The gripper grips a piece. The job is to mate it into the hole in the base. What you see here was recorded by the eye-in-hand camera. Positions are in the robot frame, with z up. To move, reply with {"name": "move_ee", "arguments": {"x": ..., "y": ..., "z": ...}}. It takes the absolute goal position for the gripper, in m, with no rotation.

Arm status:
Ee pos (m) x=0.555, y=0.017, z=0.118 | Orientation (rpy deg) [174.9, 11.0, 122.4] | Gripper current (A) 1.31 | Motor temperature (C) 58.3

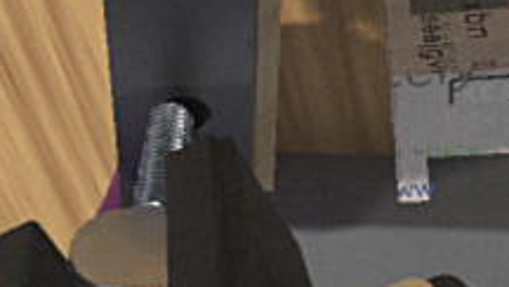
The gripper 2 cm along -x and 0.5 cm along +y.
{"name": "move_ee", "arguments": {"x": 0.535, "y": 0.022, "z": 0.118}}

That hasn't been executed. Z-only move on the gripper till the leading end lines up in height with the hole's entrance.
{"name": "move_ee", "arguments": {"x": 0.555, "y": 0.017, "z": 0.114}}
